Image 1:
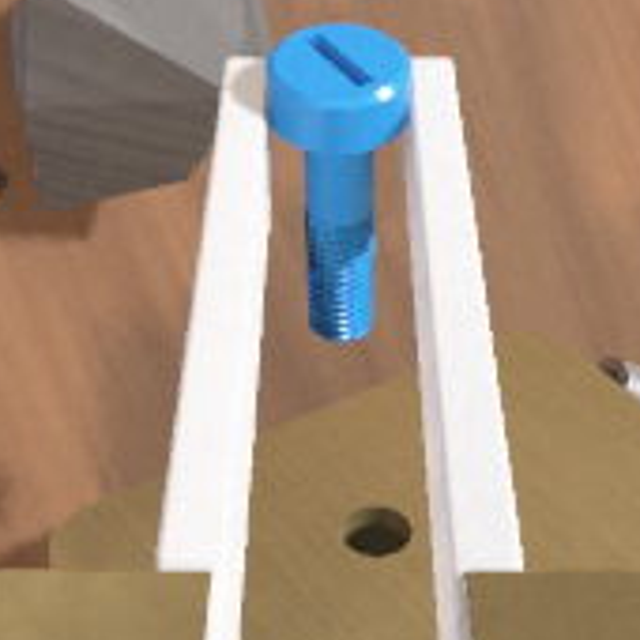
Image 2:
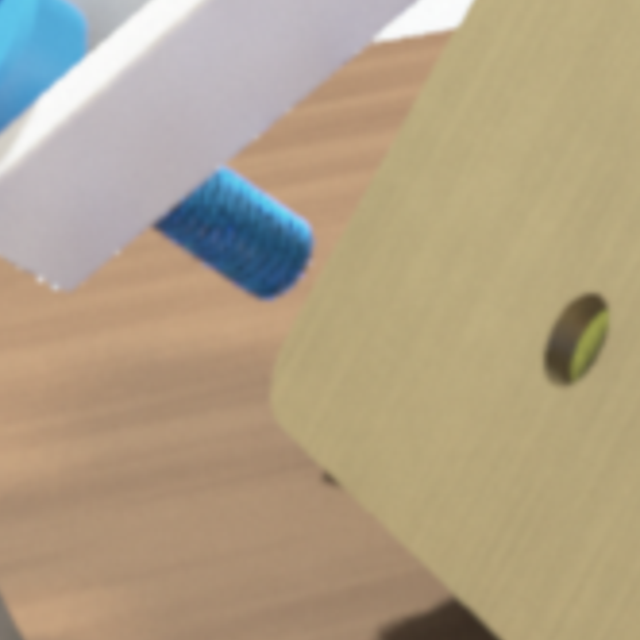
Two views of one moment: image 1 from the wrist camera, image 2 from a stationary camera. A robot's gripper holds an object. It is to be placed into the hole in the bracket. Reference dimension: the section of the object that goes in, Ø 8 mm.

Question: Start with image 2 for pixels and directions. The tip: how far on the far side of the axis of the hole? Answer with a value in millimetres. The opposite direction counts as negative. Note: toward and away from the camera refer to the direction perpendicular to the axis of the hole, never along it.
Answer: -2
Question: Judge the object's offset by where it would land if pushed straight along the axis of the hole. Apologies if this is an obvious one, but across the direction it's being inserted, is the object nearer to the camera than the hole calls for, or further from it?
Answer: nearer
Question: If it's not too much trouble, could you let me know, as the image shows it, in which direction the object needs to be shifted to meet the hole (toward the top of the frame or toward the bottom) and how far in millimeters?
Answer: Toward the top of the frame, 5 mm
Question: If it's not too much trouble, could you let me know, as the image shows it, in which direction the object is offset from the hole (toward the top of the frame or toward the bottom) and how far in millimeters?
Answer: Toward the bottom of the frame, 5 mm
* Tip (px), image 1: (340, 320)
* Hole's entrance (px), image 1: (376, 530)
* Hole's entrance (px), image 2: (576, 339)
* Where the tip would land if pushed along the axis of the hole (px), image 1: (340, 515)
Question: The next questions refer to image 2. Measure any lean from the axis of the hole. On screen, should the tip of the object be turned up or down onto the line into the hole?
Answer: up
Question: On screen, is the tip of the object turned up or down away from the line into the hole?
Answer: down
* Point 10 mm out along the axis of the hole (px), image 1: (377, 471)
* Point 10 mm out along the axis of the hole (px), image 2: (489, 297)
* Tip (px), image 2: (282, 262)
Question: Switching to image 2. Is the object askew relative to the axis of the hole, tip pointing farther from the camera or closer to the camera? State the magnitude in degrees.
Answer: 6.7 degrees farther
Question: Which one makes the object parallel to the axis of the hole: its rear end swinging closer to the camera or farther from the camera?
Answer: Farther
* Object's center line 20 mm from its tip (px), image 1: (339, 193)
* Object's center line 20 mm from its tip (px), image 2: (119, 150)
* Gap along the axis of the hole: 31 mm
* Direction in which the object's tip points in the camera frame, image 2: [0.69, 0.52, 0.51]
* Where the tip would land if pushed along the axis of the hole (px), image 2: (560, 396)
